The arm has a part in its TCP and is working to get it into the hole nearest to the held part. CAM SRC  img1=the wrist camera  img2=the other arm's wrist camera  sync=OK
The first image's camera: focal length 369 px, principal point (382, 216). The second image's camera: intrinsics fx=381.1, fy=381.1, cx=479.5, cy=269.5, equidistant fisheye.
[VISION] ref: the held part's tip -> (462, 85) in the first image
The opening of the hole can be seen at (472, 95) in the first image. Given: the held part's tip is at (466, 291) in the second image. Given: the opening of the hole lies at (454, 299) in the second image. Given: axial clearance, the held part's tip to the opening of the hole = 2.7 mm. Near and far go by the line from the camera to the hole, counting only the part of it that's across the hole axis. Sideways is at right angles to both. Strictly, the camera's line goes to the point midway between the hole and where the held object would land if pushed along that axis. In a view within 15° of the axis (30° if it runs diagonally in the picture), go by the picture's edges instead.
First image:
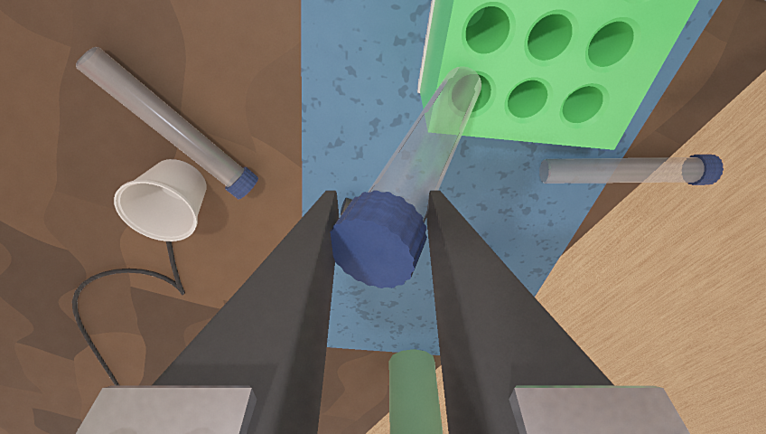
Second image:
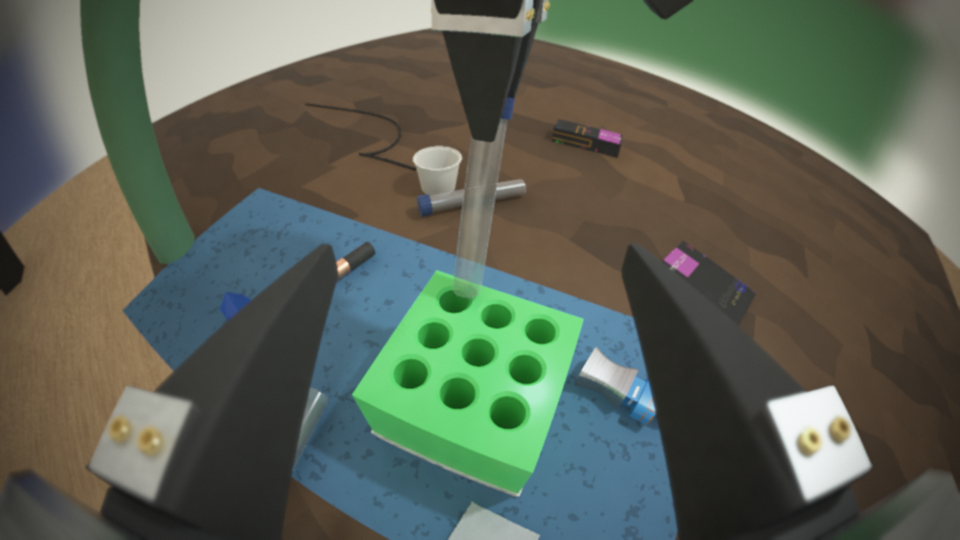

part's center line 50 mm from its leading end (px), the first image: (436, 133)
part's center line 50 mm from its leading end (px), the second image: (477, 212)
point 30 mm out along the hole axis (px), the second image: (453, 263)
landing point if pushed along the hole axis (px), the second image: (466, 294)
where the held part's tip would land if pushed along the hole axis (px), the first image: (461, 83)

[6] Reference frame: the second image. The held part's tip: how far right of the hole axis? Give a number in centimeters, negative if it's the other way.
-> +0.7

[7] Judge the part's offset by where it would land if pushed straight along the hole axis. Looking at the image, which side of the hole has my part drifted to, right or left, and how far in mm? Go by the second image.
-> Right, 7 mm

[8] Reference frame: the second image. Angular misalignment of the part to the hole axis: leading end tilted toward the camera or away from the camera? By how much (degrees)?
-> toward, 19°

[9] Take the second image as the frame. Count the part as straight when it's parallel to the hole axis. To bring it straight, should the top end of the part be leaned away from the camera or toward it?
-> Lean it 19 degrees toward the camera.

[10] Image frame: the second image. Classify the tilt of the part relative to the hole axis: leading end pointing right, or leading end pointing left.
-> left

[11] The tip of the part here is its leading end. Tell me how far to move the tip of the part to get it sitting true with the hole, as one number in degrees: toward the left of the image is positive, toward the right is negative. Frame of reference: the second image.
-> -7°

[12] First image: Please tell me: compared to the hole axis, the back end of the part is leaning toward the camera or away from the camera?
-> toward

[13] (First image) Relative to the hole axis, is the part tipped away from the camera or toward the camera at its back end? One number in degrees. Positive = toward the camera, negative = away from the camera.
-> +11
